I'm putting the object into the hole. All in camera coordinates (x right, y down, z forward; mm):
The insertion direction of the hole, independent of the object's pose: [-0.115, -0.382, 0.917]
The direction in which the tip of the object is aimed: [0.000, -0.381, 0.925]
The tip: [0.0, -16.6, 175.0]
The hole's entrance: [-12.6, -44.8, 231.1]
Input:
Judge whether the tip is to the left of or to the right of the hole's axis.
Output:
Right
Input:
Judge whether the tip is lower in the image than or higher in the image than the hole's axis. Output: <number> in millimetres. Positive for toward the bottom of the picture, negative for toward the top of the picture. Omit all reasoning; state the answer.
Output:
+4.4
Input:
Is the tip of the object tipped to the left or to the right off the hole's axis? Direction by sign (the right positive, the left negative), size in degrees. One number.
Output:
+7
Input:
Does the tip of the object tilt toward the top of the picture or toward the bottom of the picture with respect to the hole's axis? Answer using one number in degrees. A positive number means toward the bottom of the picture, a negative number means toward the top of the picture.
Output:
0
